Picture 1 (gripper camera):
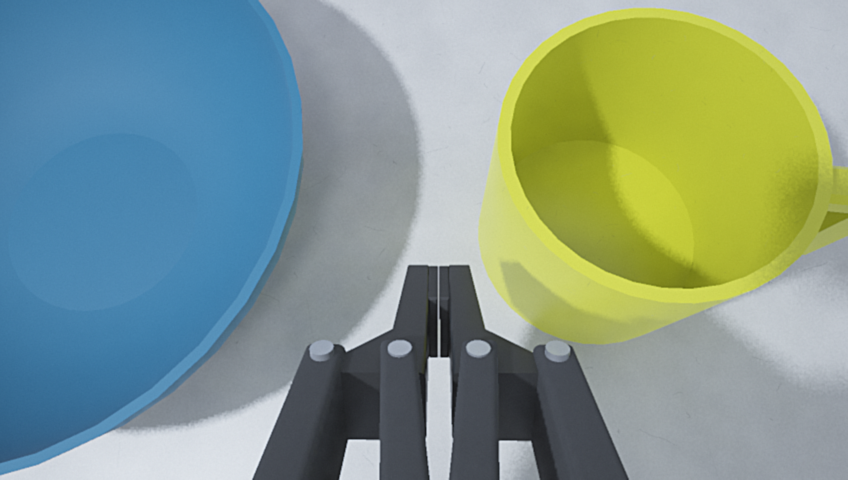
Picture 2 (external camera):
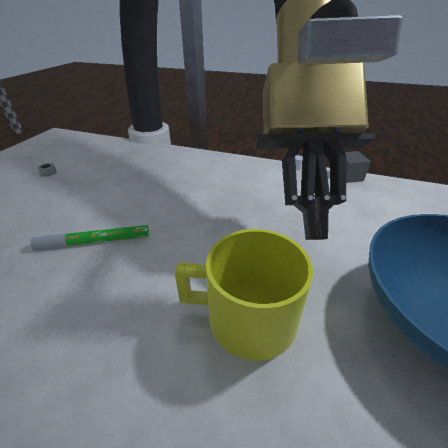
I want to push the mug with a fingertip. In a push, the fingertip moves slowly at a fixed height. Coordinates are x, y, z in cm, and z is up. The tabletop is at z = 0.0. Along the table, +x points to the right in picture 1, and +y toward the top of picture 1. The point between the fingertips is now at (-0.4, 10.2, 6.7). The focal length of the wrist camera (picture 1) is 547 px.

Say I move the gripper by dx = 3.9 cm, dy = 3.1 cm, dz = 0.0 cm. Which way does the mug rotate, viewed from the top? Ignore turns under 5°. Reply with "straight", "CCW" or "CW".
CW
